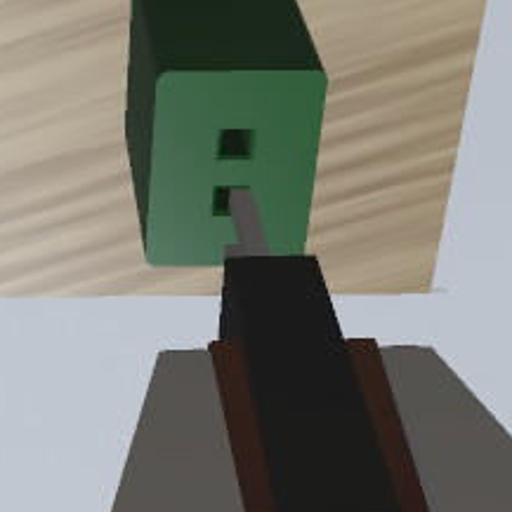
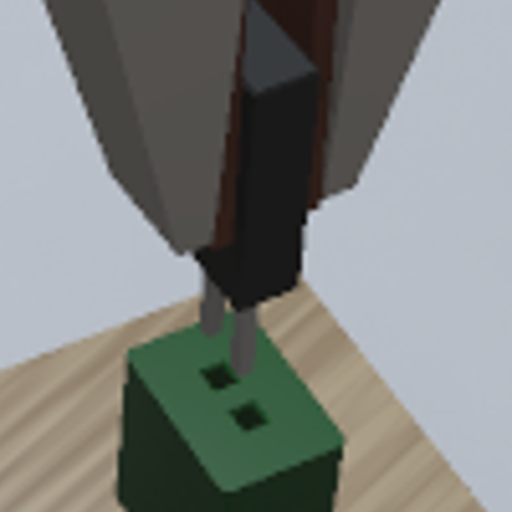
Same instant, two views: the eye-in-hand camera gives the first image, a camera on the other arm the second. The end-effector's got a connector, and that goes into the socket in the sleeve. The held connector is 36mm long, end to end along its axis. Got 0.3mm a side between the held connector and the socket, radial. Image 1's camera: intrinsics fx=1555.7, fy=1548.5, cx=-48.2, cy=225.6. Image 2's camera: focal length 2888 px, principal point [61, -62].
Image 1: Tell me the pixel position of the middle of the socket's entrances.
[233, 172]
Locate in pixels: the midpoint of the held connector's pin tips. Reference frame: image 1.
[237, 225]
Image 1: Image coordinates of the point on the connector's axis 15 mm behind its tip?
[272, 352]
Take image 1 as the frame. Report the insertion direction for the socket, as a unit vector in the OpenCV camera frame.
[0.01, -0.56, 0.83]
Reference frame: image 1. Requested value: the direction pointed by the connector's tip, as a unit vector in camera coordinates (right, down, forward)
[-0.01, -0.57, 0.82]
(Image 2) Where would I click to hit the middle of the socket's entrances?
[234, 396]
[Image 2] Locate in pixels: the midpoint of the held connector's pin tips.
[226, 348]
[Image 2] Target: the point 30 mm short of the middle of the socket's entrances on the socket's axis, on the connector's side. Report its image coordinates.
[263, 154]
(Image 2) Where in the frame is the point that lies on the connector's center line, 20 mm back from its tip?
[239, 187]
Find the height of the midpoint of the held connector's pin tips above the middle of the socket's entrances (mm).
4.0
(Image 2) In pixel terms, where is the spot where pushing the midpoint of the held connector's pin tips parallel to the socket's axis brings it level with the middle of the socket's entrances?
[222, 378]
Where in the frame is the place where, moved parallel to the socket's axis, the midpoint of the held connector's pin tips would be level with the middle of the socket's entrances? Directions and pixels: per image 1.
[229, 196]
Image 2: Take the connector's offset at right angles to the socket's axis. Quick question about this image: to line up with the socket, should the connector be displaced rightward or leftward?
It should be displaced rightward.
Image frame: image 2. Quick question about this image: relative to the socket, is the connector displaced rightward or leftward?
It's displaced leftward.
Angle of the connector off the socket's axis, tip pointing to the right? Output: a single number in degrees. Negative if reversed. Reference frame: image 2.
1
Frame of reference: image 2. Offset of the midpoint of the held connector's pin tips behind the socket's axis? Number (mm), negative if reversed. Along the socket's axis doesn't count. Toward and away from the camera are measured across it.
1.8
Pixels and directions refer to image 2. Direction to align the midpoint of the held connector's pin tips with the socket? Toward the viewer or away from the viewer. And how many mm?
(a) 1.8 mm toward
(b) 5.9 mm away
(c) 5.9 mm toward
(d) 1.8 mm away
a
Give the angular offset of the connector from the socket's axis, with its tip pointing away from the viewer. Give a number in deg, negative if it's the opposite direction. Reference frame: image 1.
-1
